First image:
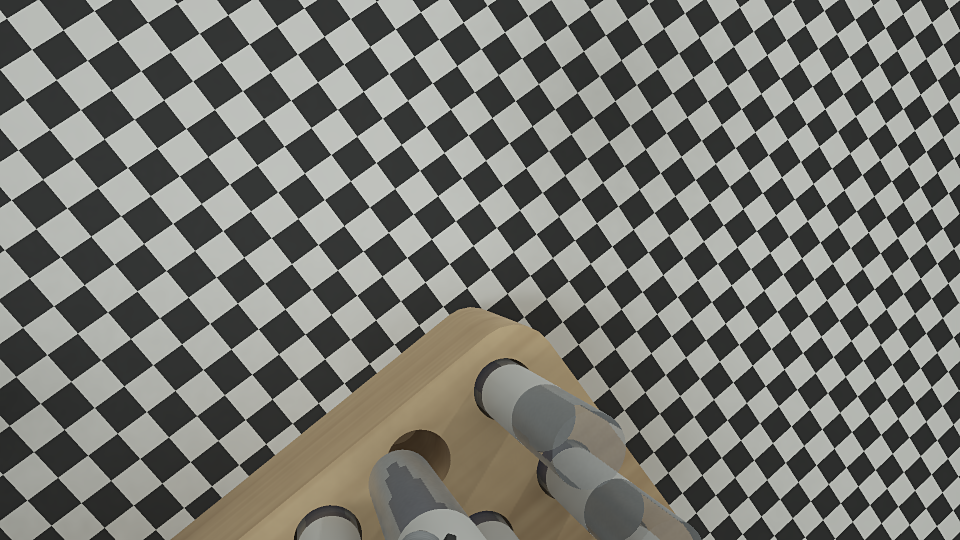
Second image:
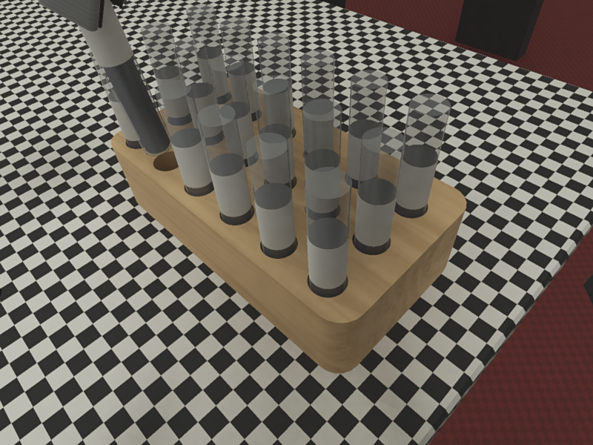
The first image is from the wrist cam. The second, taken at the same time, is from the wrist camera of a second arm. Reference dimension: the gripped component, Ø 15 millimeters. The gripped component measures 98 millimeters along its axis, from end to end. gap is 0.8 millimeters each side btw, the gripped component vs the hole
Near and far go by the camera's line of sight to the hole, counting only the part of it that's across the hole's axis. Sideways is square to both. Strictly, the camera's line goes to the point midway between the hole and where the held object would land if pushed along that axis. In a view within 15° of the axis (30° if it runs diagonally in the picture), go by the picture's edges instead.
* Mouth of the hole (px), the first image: (418, 461)
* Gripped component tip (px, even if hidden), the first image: (400, 481)
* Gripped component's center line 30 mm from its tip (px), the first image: (421, 520)
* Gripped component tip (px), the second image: (158, 147)
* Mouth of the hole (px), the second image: (168, 161)
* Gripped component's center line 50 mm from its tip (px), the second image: (114, 54)
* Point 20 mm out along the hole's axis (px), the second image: (158, 130)
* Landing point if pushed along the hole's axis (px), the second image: (166, 169)
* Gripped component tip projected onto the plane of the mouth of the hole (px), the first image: (391, 461)
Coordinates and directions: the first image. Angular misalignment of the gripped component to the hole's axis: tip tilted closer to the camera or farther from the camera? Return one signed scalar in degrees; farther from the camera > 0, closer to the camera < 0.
5
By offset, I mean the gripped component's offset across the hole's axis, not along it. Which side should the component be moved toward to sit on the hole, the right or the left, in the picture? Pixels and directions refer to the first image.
right
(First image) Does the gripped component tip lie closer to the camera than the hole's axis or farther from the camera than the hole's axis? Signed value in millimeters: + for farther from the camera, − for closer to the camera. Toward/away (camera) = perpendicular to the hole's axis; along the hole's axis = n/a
-4
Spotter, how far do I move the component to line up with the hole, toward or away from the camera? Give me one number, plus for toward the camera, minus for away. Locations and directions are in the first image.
-4 mm
